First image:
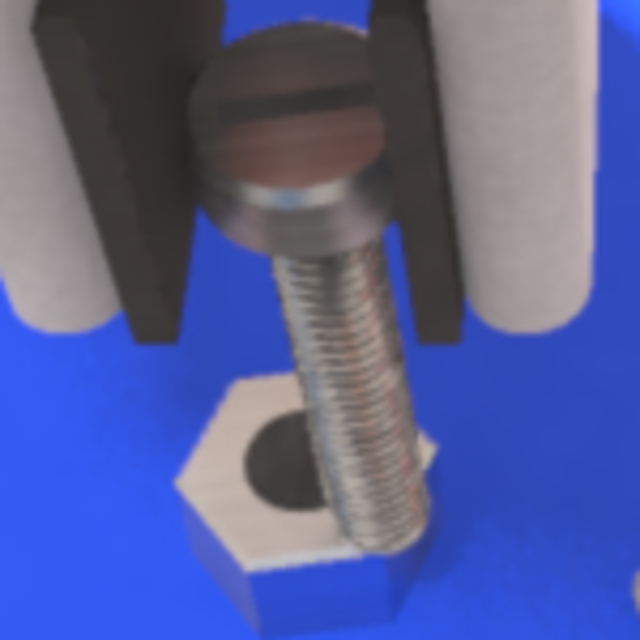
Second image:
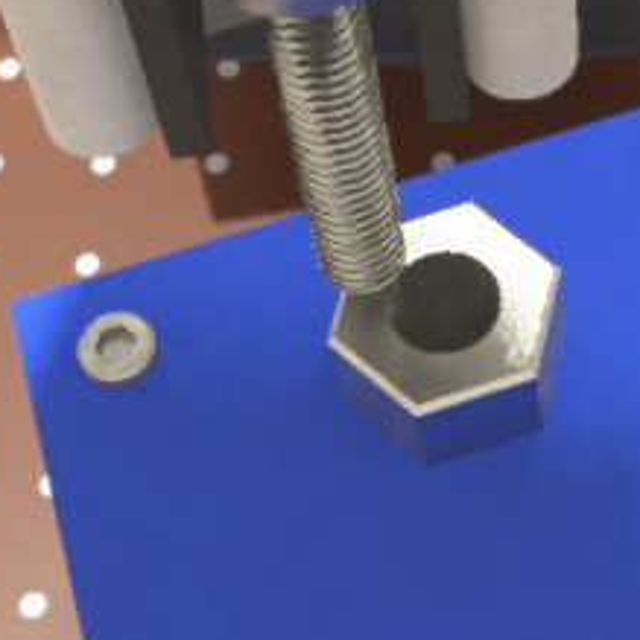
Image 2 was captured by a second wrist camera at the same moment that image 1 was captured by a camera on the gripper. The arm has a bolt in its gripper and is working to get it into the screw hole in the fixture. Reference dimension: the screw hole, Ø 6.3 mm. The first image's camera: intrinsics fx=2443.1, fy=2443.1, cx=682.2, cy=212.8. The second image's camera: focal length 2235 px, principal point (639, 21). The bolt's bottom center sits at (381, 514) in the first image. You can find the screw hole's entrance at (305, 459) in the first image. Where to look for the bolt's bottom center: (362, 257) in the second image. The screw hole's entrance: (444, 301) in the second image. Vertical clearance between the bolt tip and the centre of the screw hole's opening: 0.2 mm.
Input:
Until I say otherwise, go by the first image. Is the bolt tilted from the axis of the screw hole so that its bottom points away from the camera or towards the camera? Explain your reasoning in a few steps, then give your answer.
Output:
Bottom at (381, 514)
30 mm back along its center line: (306, 151)
If it were straight, that would be at (324, 128)
The difference has a component of 19.2 px towards the camera
At about 18.8 px/mm, that's 19.2 / 18.8 = 1.0 mm
Its back end leans asin(1.0 / 30) = 2° that way, so its bottom points away from the camera
So: Away

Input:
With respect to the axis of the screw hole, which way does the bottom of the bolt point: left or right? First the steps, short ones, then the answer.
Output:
Bottom at (381, 514)
30 mm back along its center line: (306, 151)
If it were straight, that would be at (324, 128)
The difference has a component of 20.9 px left
At about 24.96 px/mm, that's 20.9 / 24.96 = 0.8 mm
Its back end leans asin(0.8 / 30) = 2° that way, so its bottom points right
So: Right

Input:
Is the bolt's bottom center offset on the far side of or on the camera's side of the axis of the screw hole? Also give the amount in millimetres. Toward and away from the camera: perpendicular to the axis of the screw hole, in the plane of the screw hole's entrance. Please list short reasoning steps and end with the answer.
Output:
The first image: bottom at (381, 514), screw hole at (305, 459)
The second image: bottom at (362, 257), screw hole at (444, 301)
Let g be the gap along the axis, d the offset away from the first image's camera, and s the offset to the right in the first image
s ≈ 3.3 mm
In the first image it looks -3.5 mm out along the axis: 0.55 g + 0.84 d - 0.02 s = -3.5
In the second image it looks 3.3 mm out along the axis: 0.45 g - 0.88 d - 0.16 s = 3.3
Solving: g = 0.2 mm, d = -4.2 mm
So: Camera's side, 4.2 mm

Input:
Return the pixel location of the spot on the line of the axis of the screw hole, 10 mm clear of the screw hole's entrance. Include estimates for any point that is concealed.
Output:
(284, 347)

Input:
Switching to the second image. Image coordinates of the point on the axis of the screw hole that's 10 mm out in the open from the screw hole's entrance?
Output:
(427, 214)

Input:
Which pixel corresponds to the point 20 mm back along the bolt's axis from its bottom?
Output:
(321, 50)

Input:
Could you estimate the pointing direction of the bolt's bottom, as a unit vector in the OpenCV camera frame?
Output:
[0.00, 0.59, 0.81]

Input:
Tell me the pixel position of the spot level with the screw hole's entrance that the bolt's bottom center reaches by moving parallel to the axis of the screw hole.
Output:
(363, 259)

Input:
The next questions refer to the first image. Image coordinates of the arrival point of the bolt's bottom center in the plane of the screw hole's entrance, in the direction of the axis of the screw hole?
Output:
(381, 517)

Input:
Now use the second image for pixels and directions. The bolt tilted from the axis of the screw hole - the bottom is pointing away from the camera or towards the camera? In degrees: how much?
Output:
Towards, 2°

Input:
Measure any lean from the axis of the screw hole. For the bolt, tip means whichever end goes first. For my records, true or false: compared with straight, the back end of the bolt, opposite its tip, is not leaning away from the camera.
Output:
False
